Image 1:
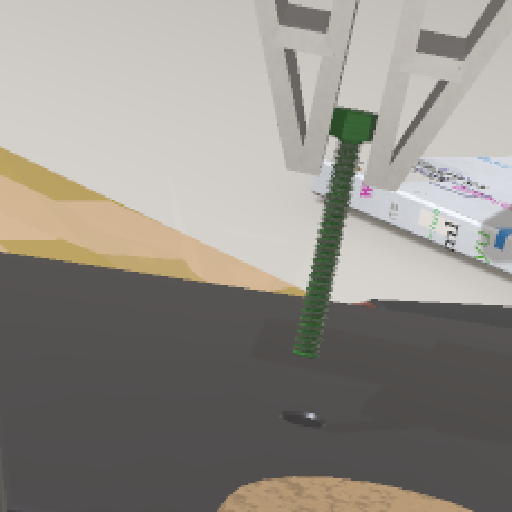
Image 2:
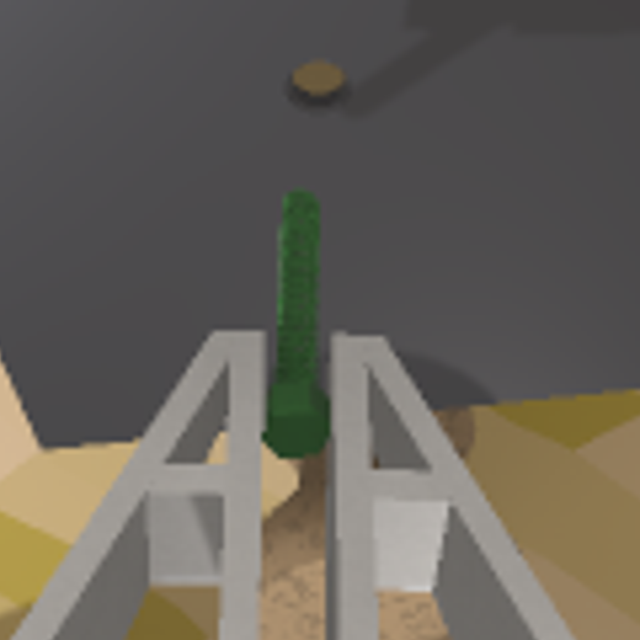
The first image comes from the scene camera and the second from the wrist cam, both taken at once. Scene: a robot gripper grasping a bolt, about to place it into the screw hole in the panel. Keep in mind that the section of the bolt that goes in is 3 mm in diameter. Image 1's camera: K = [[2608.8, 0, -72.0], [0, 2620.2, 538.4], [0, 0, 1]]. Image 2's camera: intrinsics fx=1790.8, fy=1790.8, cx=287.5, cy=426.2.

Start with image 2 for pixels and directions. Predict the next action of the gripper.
Tilt the bolt's rear end 7° away from the camera, pivoting on its tip. Move the bolt 1.4 mm right and 4.6 mm towards the camera. Then push it straight in.
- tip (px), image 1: [305, 355]
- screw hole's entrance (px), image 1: [303, 418]
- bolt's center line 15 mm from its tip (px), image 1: [334, 217]
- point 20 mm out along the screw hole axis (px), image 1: [341, 244]
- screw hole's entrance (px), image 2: [318, 88]
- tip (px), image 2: [300, 203]
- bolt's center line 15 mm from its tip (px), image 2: [297, 327]
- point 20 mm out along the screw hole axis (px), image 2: [318, 267]
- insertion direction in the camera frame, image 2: [0.01, -0.77, 0.64]
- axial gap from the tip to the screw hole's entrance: 8.4 mm
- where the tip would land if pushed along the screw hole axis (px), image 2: [301, 132]
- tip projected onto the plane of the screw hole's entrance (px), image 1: [289, 428]
